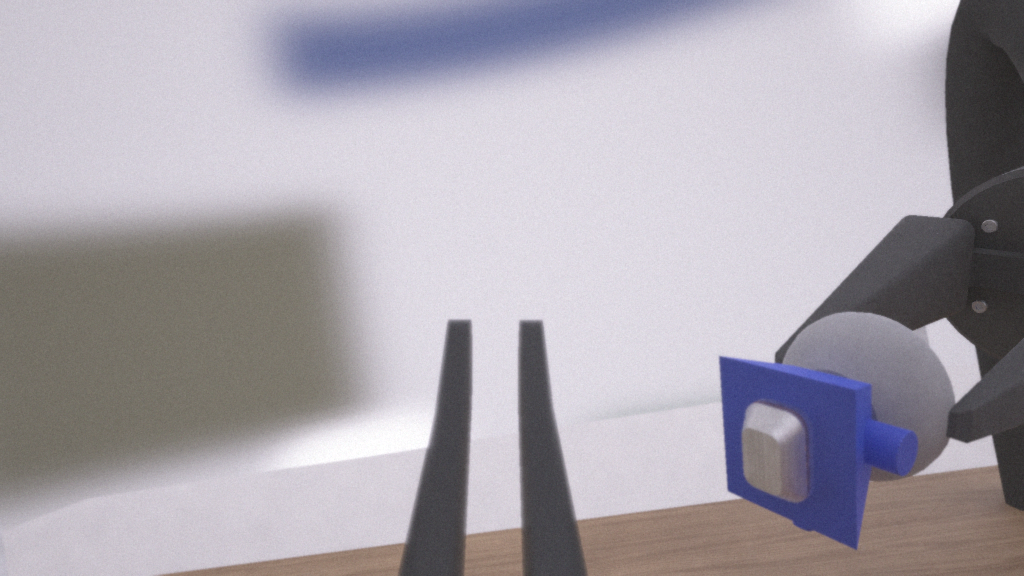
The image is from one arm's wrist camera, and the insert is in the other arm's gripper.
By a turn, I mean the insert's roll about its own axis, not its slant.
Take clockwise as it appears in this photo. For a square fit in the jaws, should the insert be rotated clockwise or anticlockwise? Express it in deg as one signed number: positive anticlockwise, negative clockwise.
-4
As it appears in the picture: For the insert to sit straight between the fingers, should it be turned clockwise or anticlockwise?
Clockwise
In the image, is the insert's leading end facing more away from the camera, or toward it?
Toward
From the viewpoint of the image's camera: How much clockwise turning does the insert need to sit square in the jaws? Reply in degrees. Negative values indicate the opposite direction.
4
